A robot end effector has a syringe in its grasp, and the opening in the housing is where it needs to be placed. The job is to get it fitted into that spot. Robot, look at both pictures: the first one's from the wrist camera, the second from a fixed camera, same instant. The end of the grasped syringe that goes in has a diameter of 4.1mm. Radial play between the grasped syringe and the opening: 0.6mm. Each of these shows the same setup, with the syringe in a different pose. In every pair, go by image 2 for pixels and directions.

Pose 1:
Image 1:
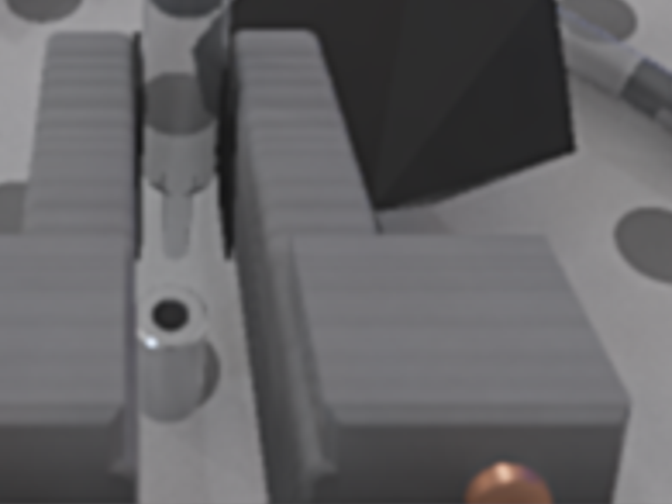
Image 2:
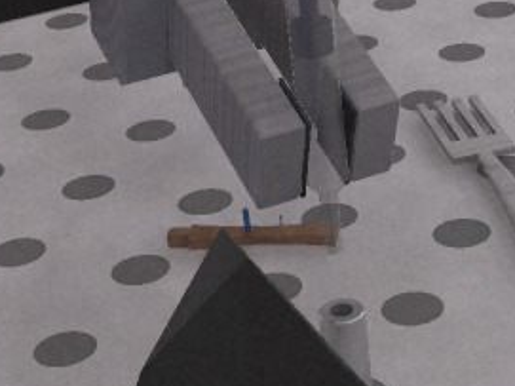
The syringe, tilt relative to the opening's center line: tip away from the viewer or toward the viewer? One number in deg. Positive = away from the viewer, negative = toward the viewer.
0

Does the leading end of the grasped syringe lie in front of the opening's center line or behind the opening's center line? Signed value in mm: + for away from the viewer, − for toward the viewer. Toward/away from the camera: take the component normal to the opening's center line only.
-0.3

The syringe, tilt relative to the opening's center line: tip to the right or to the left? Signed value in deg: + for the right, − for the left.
0
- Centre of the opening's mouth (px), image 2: [341, 310]
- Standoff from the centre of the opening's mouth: 15.0 mm

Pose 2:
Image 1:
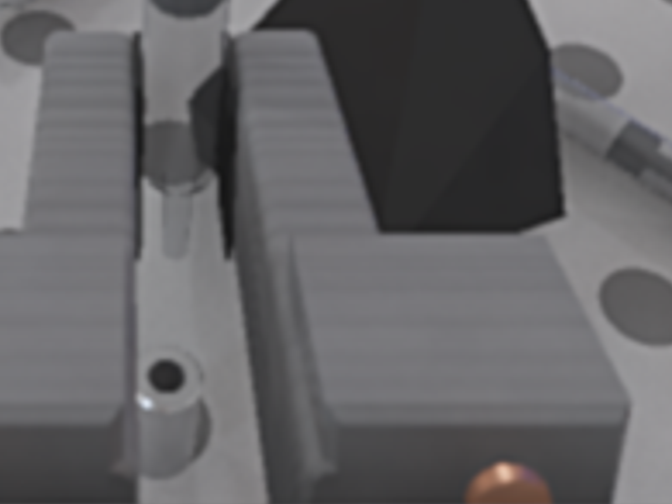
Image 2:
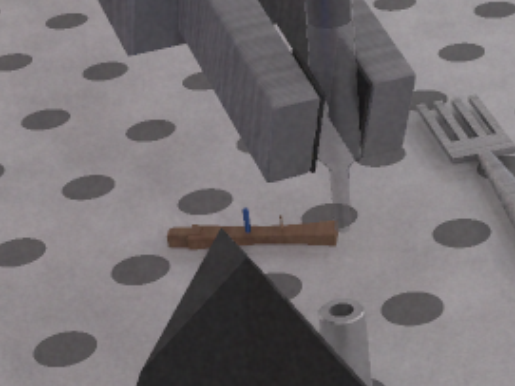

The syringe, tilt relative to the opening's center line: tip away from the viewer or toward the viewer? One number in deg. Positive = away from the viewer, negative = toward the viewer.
-1

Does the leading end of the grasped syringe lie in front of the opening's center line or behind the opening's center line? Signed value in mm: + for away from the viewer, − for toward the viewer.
-4.7

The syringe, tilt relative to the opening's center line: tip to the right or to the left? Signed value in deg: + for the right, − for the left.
-2
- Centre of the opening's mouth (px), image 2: [341, 310]
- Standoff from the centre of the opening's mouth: 22.5 mm
